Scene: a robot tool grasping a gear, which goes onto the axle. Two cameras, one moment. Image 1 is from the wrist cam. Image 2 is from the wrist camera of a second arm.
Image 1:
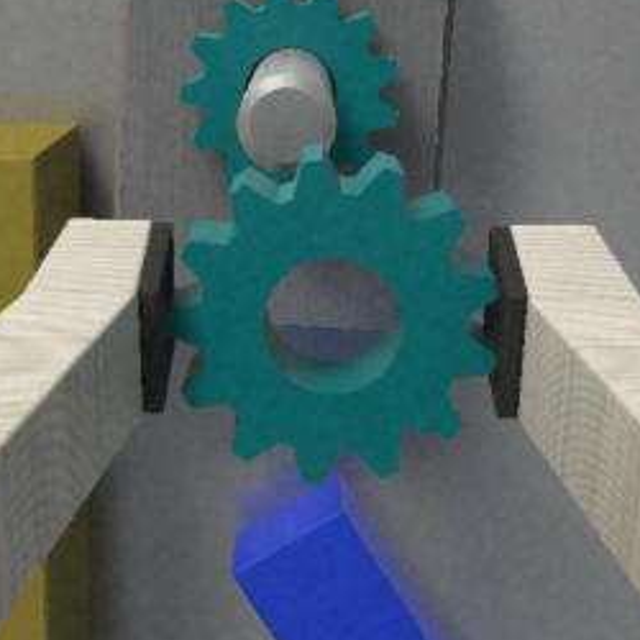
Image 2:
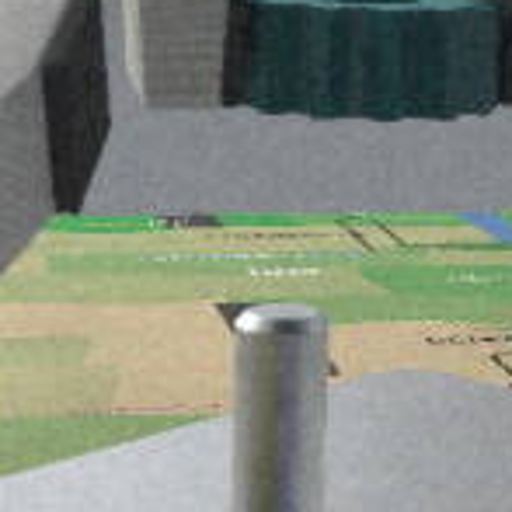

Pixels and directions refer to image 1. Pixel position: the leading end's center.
x=330, y=298

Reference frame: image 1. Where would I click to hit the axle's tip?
x=286, y=125

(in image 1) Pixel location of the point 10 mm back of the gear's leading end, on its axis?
x=332, y=319

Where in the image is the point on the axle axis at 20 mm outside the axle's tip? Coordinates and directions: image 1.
x=284, y=144

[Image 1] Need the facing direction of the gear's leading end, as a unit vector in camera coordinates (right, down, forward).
[0.03, -0.20, 0.98]

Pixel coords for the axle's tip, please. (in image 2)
x=282, y=311

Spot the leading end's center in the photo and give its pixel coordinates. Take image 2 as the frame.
x=362, y=104

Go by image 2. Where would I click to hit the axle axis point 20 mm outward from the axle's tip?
x=287, y=162

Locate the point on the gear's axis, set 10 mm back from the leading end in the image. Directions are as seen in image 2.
x=365, y=24

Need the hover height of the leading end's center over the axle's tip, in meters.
0.0298 m

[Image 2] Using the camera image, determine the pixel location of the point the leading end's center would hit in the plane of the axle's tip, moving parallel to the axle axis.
x=355, y=337

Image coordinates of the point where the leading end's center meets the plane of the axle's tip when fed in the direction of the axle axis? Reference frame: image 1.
x=327, y=248

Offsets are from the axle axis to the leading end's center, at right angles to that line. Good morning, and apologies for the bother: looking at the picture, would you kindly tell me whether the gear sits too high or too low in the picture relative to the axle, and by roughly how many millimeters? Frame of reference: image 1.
Too low, by 15.8 mm

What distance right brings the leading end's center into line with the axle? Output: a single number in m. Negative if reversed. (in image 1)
-0.0053

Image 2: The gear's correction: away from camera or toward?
Away from the camera.

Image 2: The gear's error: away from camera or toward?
Toward the camera.
